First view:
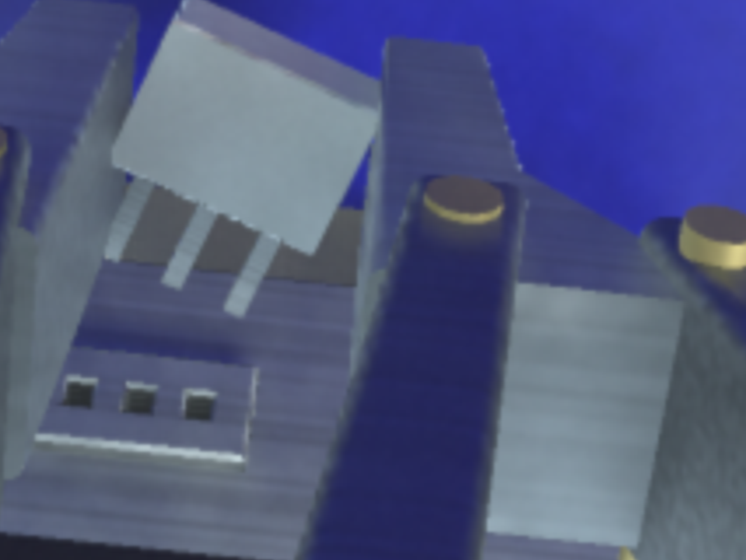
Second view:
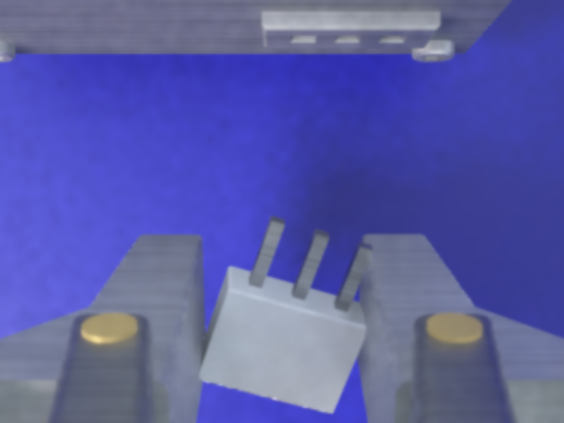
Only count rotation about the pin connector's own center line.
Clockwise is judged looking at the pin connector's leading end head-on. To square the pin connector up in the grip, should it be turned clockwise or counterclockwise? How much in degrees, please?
2 degrees clockwise
